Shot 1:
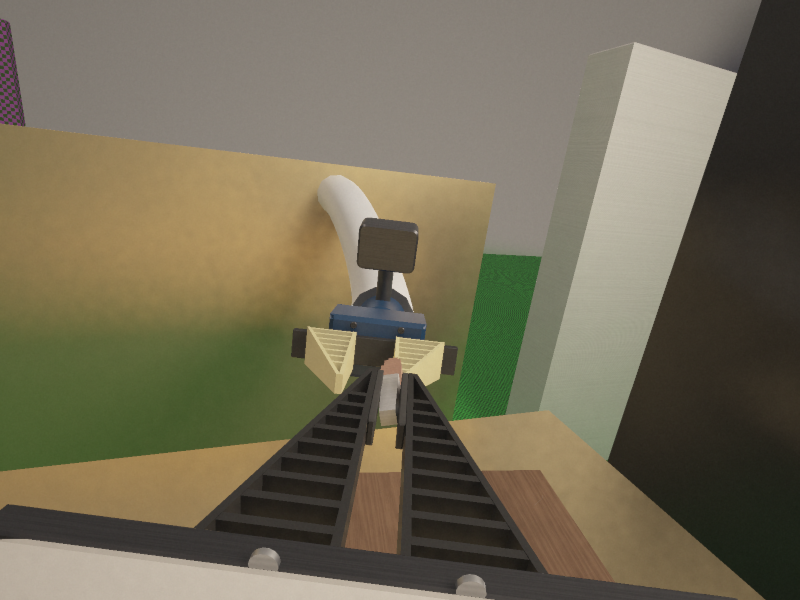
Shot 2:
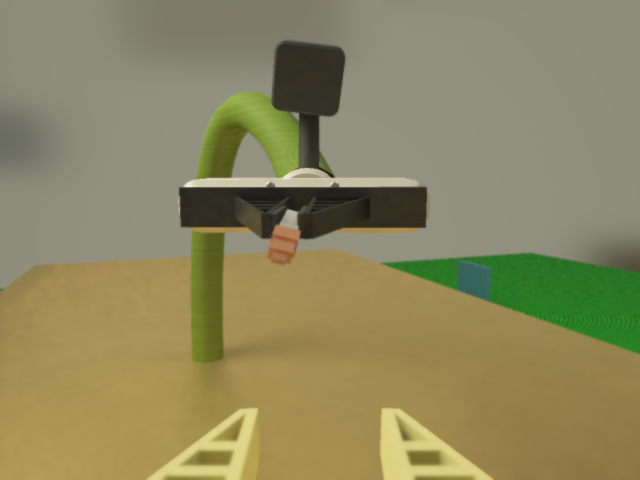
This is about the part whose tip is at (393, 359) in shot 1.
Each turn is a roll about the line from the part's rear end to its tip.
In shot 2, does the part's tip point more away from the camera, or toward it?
toward

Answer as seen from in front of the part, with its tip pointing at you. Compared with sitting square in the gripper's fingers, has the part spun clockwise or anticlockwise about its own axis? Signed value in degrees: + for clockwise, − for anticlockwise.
15

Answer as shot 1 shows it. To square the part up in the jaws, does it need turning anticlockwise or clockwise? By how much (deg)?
clockwise, 15°
